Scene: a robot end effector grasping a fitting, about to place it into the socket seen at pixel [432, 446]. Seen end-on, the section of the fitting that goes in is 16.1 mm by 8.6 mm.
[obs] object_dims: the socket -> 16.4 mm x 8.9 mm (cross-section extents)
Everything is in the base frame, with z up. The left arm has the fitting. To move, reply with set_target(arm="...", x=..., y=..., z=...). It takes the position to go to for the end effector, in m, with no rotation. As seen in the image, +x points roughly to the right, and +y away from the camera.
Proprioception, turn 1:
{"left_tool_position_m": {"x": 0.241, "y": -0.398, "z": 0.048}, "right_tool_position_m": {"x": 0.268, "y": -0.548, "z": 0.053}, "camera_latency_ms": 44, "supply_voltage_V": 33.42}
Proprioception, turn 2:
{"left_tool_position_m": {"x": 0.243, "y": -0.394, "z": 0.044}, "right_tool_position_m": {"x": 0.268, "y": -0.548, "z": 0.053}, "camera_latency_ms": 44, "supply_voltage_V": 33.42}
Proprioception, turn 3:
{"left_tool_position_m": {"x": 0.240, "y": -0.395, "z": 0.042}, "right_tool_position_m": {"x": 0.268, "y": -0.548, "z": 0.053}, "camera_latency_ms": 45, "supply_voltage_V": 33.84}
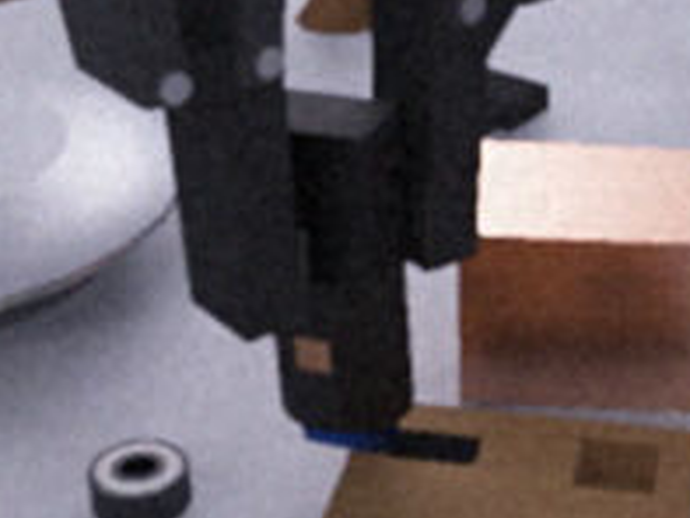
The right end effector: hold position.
set_target(arm="right", x=0.268, y=-0.548, z=0.053)
